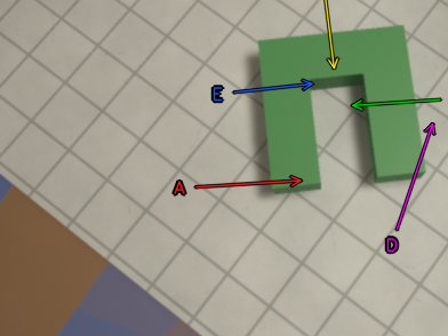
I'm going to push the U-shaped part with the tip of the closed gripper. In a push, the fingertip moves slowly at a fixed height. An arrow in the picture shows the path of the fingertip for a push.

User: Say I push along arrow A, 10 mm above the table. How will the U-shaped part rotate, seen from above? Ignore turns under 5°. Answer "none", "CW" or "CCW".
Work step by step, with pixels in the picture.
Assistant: The push goes from (195, 187) to (300, 180).
In the picture, it goes mostly right.
The center of mass is at (338, 102).
The push's line passes below the center of mass.
Pushing right, below the center of mass, turns it counterclockwise.
Answer: CCW
